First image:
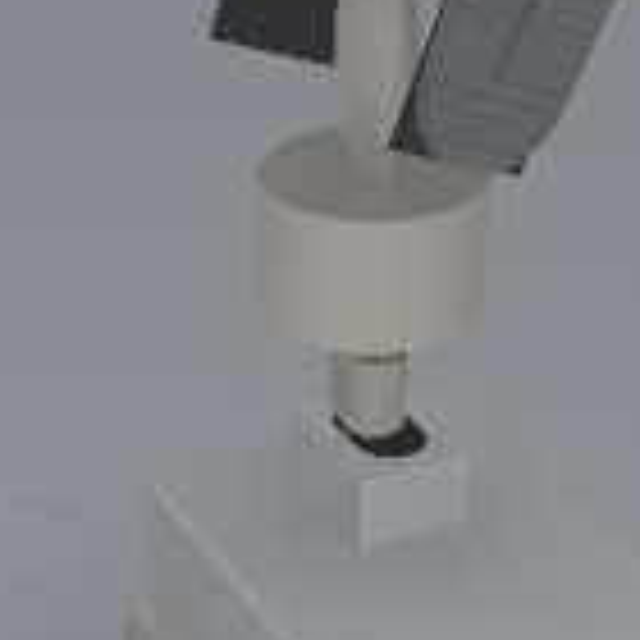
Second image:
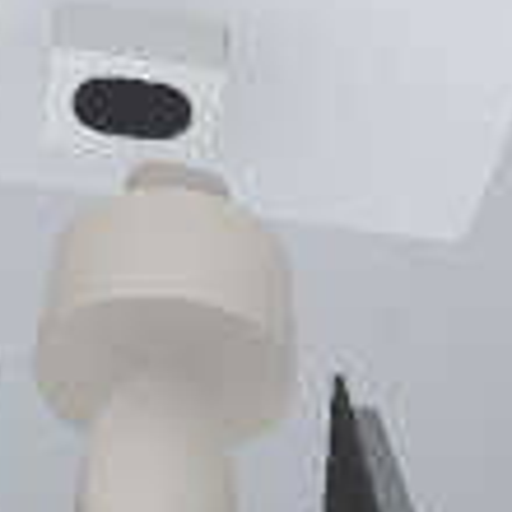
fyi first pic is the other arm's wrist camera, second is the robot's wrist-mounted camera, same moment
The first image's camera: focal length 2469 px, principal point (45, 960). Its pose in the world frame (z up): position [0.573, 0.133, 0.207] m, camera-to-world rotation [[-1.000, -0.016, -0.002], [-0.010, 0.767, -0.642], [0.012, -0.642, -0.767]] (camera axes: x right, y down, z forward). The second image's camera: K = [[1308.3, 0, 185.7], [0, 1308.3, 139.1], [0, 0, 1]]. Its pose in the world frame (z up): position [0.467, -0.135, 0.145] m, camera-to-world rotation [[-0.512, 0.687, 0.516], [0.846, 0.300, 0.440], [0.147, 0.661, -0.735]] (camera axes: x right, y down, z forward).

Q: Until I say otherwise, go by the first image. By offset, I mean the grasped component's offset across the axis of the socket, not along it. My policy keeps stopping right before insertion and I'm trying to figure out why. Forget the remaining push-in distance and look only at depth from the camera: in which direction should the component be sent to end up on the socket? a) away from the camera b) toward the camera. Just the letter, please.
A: a
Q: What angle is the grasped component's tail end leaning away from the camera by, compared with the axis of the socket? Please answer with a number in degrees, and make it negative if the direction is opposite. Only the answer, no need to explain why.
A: 0
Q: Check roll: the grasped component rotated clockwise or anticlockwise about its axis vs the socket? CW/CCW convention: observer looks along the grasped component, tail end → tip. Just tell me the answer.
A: clockwise
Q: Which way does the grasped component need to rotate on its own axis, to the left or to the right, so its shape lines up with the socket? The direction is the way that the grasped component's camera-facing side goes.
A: right
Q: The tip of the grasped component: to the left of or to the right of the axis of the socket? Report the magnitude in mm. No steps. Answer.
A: 1.5 mm left
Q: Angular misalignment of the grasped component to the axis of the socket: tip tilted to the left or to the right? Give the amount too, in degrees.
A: 0 deg
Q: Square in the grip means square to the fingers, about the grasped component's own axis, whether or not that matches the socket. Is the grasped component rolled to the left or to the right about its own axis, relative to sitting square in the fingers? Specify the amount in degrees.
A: 15 deg left
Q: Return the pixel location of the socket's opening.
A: (380, 429)
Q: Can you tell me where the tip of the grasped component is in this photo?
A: (366, 413)
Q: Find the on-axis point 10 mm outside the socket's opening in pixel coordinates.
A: (383, 342)
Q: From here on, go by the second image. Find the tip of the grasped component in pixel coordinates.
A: (177, 185)
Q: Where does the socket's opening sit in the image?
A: (132, 108)
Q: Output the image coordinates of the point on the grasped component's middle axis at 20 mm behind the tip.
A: (167, 331)
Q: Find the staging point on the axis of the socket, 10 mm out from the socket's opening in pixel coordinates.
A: (125, 172)
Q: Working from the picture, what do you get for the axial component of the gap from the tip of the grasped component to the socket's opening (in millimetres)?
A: 5.7
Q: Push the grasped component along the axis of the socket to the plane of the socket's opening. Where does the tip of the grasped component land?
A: (179, 149)
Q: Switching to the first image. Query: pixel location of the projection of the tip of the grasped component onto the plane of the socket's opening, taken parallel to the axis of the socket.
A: (364, 462)
